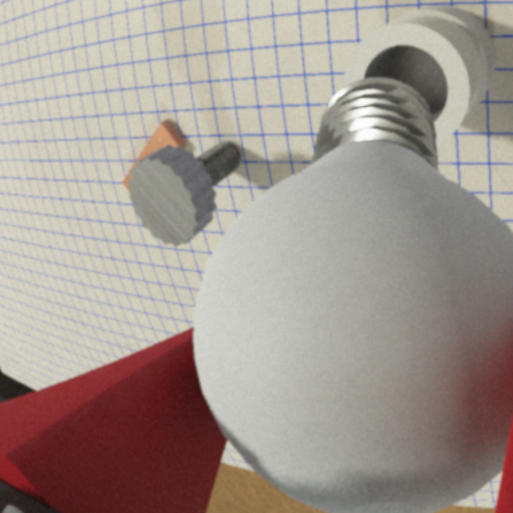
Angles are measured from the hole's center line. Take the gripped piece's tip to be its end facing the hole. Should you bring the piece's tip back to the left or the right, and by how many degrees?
The right, 15°
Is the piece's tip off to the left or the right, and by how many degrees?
The left, 15°
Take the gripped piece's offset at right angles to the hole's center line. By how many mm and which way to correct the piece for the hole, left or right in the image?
6.1 mm left
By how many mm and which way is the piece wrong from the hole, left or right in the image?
6.1 mm right
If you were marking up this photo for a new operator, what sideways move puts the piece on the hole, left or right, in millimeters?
Left, 6.1 mm
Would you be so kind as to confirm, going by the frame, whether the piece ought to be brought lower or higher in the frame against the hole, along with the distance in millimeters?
Lower, 1.0 mm
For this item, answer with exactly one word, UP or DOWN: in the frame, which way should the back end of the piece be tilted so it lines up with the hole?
UP
